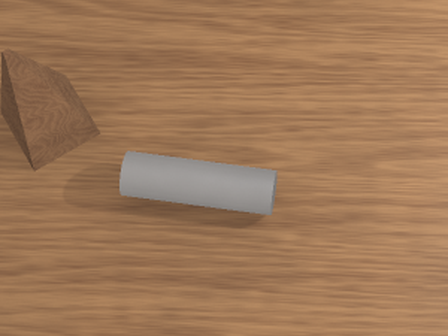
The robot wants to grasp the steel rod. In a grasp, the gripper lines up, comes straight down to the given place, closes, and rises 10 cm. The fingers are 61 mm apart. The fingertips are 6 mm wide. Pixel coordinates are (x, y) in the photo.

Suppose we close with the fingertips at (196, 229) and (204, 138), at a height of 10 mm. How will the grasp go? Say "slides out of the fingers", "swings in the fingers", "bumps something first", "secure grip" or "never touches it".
secure grip
